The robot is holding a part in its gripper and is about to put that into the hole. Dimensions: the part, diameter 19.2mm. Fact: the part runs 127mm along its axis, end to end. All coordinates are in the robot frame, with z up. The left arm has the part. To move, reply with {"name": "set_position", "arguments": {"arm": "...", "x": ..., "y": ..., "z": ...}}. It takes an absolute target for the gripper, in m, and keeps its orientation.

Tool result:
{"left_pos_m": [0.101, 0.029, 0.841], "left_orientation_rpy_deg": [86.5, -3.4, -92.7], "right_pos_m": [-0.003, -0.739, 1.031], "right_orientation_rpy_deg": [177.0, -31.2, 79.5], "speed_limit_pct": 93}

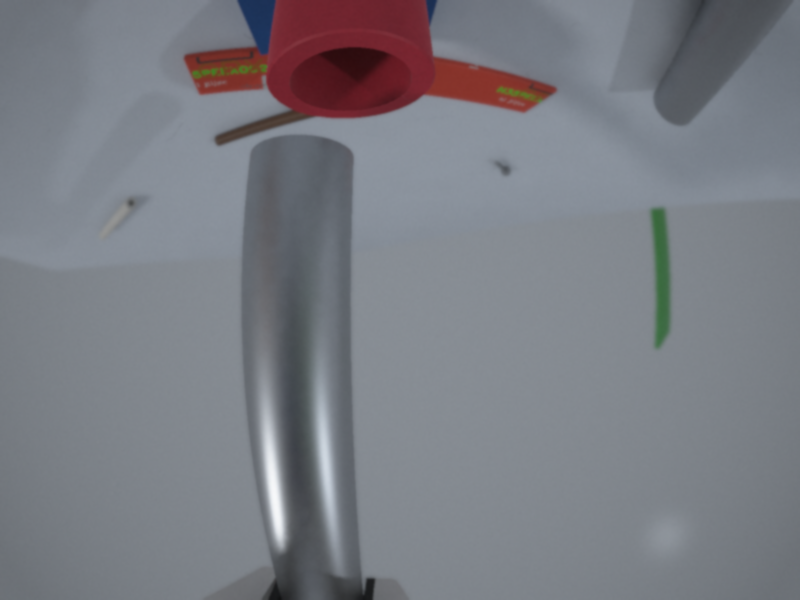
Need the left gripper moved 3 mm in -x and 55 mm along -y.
{"name": "set_position", "arguments": {"arm": "left", "x": 0.098, "y": -0.026, "z": 0.841}}
